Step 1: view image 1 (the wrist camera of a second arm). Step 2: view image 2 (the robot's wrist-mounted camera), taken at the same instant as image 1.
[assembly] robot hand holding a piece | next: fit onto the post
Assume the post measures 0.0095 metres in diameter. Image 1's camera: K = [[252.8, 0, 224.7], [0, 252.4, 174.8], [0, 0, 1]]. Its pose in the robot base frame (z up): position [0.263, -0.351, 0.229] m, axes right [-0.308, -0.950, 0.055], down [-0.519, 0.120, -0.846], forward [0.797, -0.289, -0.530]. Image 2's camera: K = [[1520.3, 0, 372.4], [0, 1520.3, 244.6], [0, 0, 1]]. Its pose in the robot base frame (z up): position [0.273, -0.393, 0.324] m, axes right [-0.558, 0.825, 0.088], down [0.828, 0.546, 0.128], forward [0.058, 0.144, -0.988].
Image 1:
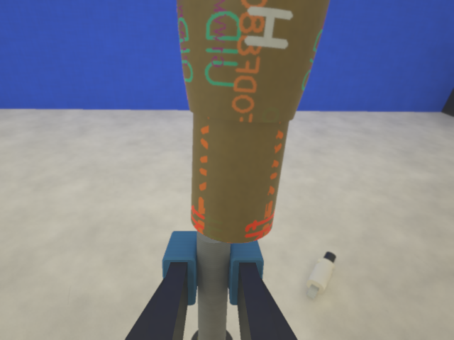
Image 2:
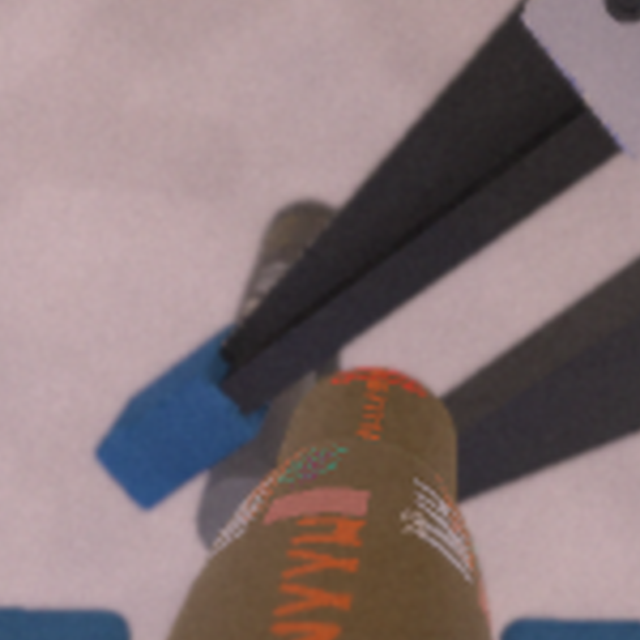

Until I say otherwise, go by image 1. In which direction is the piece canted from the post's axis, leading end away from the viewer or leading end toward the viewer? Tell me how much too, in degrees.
toward, 2 degrees
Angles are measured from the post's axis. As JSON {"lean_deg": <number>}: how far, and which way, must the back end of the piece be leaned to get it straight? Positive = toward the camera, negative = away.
{"lean_deg": 2}
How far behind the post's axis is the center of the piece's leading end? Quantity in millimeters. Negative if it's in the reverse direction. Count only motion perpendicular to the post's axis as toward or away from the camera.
-19.2
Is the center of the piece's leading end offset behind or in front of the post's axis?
in front
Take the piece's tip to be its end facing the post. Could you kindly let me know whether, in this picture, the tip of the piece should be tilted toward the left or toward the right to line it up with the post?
The tip should be tilted toward the right.
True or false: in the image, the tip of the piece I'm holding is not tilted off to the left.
False
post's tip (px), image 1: (213, 232)
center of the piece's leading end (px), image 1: (231, 219)
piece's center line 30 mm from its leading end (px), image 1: (248, 30)
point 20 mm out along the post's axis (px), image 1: (215, 164)
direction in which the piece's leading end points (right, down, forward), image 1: [-0.07, 0.93, 0.37]
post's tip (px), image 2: (242, 522)
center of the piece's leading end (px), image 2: (371, 446)
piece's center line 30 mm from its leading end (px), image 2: (343, 605)
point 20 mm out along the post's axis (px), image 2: (220, 617)
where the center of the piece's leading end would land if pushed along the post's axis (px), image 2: (374, 382)
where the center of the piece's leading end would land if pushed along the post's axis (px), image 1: (228, 288)
